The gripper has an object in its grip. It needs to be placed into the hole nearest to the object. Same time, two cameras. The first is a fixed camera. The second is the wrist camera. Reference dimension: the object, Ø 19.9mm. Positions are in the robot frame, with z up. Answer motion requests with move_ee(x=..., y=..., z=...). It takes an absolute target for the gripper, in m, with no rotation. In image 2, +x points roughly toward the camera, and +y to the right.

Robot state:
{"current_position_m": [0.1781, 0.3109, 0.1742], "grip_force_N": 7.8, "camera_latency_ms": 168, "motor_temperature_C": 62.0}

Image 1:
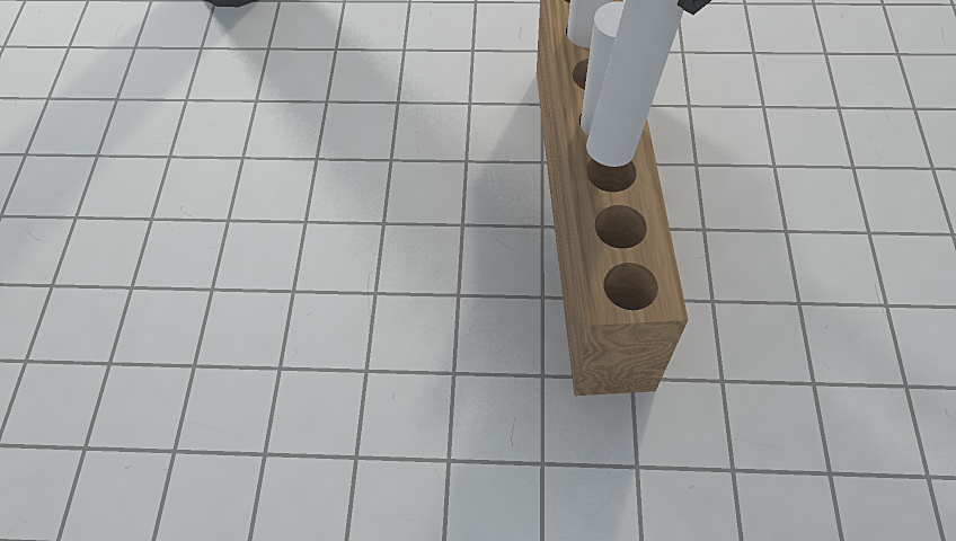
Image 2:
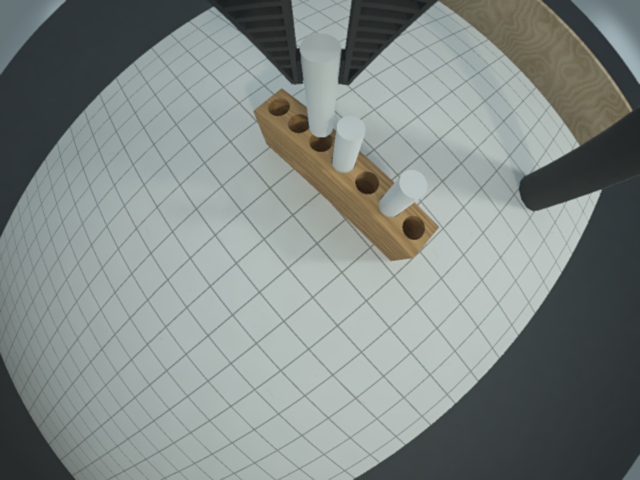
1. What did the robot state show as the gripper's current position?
[0.1781, 0.3109, 0.1742]

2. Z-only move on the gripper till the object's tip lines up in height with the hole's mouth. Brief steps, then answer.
Now at [0.1781, 0.3109, 0.1742]
Move by [0.0000, 0.0000, -0.0192]
x: 0.1781 + 0.0000 = 0.1781
y: 0.3109 + 0.0000 = 0.3109
z: 0.1742 - 0.0192 = 0.1550
=> move_ee(x=0.1781, y=0.3109, z=0.1550)
